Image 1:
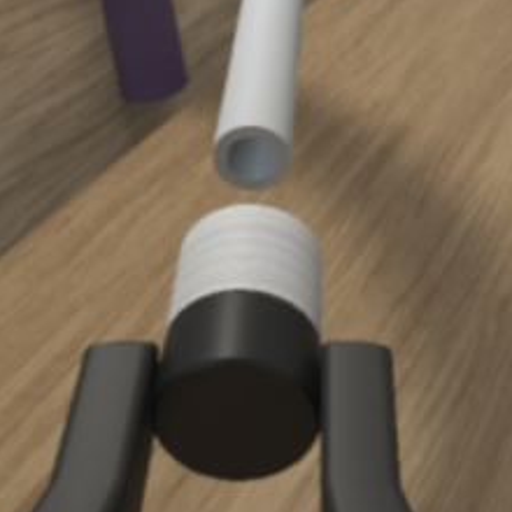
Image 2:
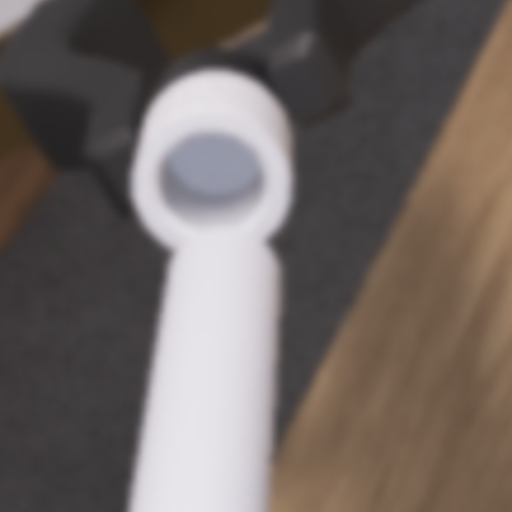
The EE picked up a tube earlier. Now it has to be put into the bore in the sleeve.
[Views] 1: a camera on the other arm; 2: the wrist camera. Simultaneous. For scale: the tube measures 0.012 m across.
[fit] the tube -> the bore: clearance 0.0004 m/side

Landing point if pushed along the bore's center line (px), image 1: [238, 274]
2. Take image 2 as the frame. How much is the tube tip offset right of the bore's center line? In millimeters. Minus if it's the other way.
3
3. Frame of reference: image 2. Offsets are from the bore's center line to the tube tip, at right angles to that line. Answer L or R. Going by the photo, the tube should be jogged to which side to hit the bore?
L
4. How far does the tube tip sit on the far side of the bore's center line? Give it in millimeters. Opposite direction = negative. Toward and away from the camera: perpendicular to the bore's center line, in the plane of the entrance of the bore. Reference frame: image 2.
1
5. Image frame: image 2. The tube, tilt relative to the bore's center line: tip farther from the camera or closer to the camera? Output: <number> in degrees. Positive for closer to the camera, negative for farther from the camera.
1
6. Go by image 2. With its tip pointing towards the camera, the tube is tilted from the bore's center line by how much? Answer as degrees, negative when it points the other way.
1
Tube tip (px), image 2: [224, 278]
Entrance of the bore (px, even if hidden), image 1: [251, 261]
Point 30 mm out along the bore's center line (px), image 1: [264, 121]
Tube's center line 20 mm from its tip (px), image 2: [215, 367]
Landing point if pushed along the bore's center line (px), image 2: [233, 194]
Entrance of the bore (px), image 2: [211, 186]
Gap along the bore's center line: 24 mm
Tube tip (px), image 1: [251, 158]
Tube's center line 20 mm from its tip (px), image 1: [262, 84]
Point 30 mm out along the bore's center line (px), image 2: [198, 294]
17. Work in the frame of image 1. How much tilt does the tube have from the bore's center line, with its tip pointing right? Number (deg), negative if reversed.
-1
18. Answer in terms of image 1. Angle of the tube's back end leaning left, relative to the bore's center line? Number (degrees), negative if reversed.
-1
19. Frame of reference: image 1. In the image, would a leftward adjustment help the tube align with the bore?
No
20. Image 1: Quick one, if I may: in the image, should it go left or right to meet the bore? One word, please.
right
